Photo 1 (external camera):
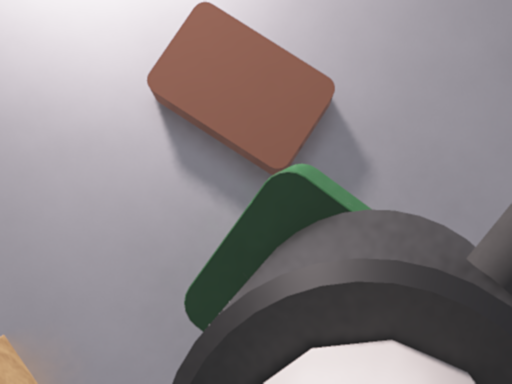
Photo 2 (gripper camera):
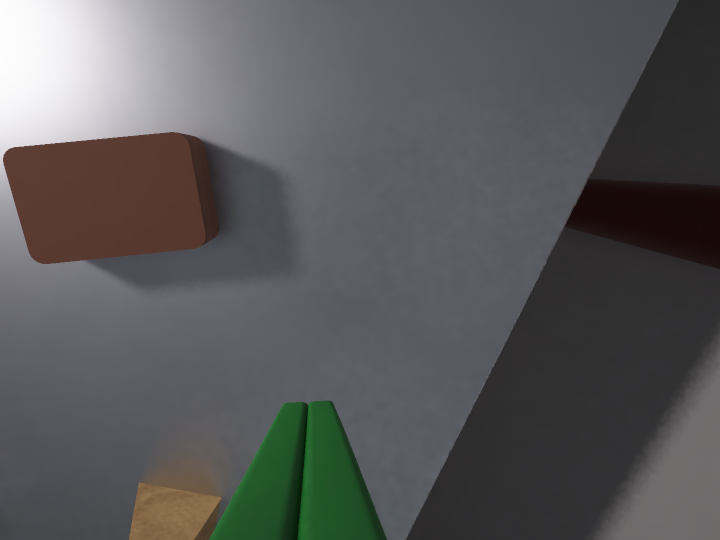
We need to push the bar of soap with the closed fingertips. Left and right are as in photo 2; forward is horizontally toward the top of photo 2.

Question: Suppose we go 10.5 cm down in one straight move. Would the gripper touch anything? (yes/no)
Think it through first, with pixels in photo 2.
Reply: Path of the gripper's tip: (309, 416) to (322, 297)
Height above the table: 15.4 cm to 5.0 cm
Nothing is in the way.
Answer: no
